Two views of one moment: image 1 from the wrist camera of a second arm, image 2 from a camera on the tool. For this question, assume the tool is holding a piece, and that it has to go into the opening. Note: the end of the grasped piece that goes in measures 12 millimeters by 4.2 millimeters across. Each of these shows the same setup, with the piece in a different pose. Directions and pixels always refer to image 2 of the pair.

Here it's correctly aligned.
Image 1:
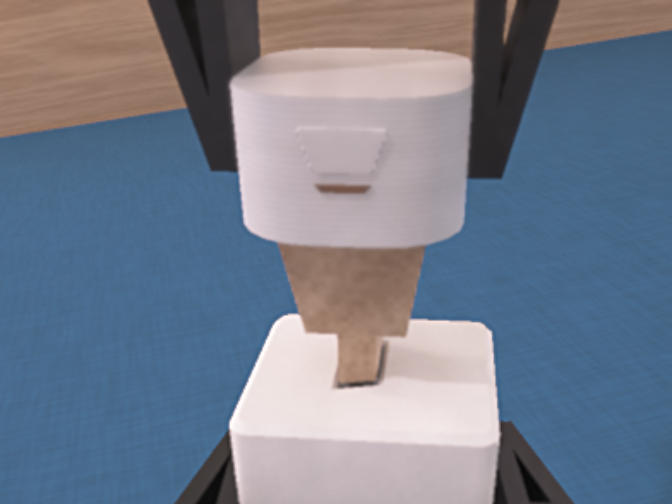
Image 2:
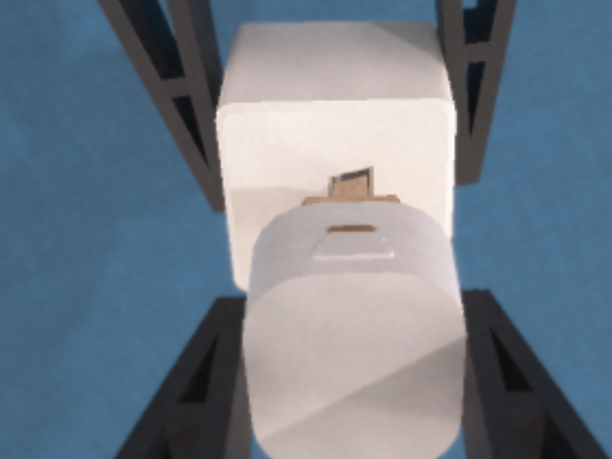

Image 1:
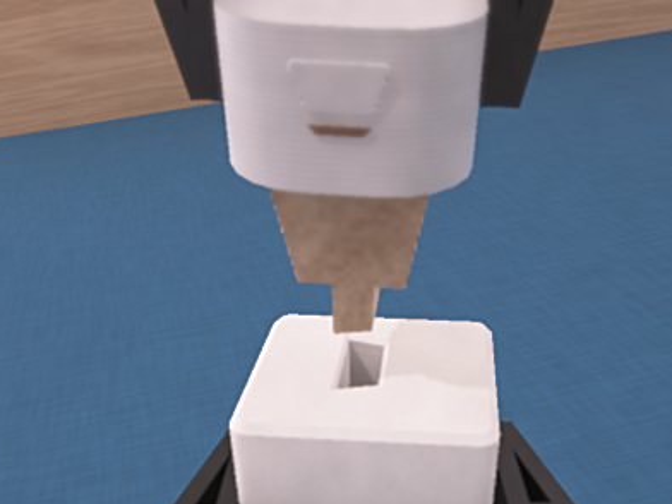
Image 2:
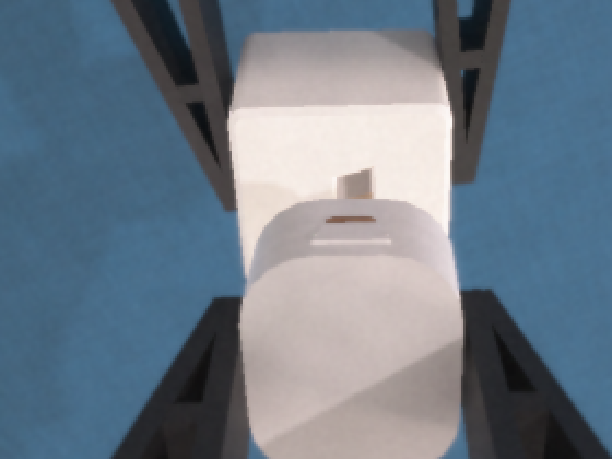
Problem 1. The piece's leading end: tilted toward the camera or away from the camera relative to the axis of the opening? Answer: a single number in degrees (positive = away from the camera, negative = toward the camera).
7

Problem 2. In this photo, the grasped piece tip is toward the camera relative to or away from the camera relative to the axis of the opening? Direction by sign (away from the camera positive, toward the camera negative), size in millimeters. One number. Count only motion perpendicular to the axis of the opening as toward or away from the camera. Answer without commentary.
-1.5

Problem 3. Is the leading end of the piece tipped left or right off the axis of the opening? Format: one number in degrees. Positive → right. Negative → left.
2

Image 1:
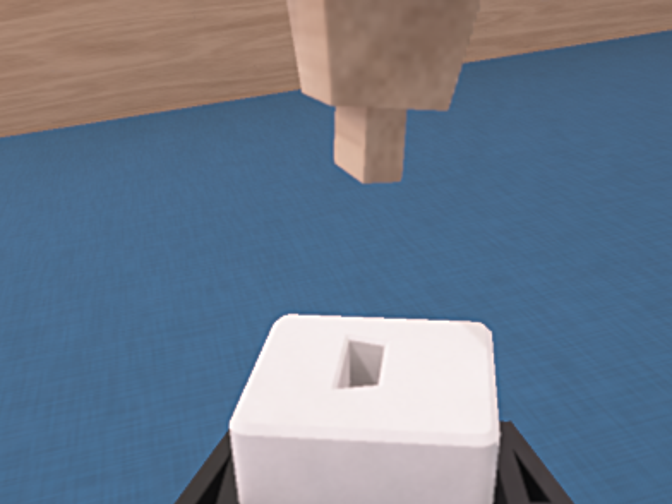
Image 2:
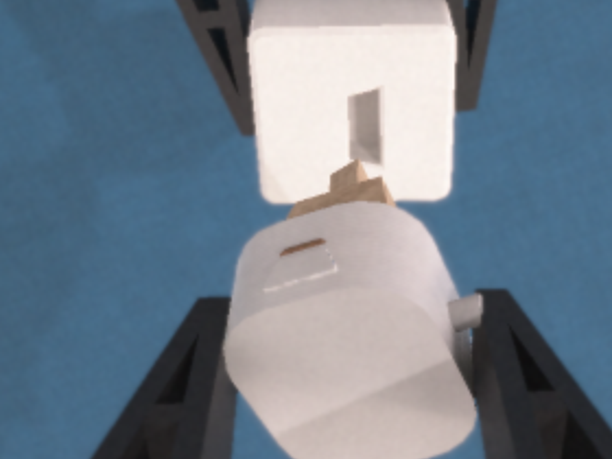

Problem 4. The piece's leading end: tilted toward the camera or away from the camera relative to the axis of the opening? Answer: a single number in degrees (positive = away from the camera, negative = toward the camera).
-7

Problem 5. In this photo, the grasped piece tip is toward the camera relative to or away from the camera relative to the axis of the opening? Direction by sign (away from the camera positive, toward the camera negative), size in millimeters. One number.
-2.3

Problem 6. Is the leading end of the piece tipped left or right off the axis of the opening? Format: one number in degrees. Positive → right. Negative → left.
3

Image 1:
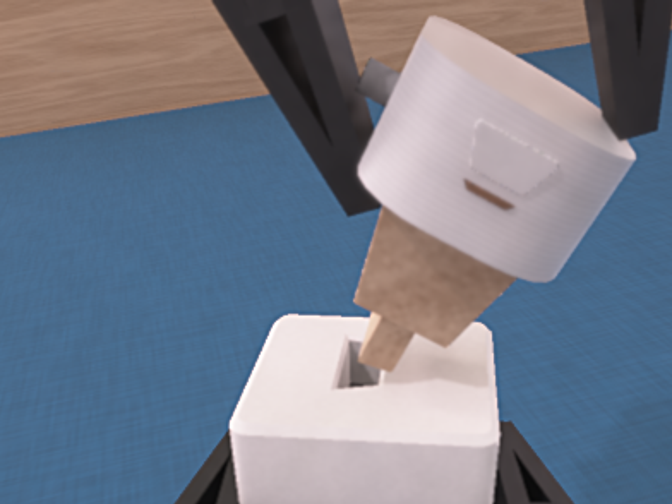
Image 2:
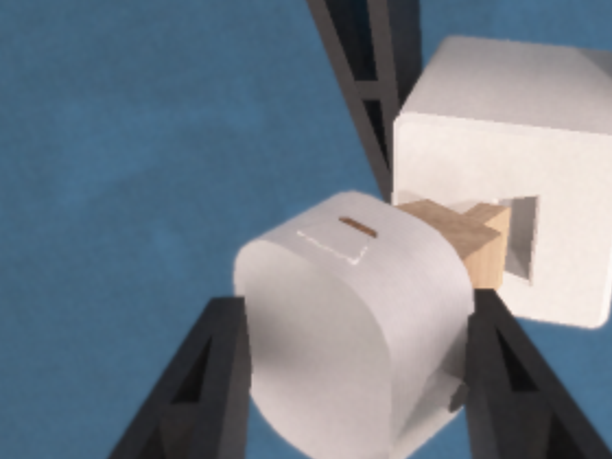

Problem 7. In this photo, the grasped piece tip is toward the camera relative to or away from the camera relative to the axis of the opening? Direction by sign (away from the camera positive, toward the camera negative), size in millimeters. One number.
-0.8

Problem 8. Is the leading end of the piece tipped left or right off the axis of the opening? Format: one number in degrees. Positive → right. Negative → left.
26

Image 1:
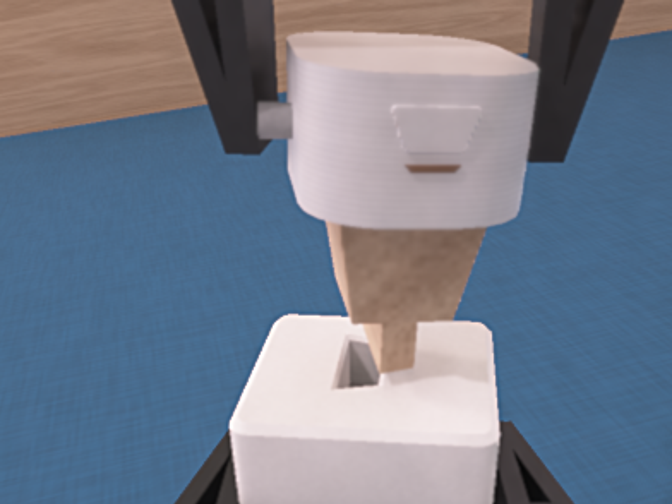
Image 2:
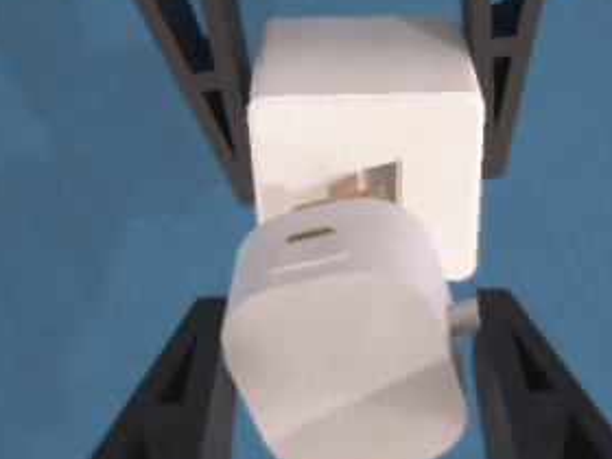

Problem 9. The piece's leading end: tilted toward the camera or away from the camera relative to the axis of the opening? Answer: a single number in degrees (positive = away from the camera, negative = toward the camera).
-1

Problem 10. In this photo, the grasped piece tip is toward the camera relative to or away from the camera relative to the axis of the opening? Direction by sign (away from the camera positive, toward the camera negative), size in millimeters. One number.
-0.6

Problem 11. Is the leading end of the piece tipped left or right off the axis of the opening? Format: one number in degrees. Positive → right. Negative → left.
3
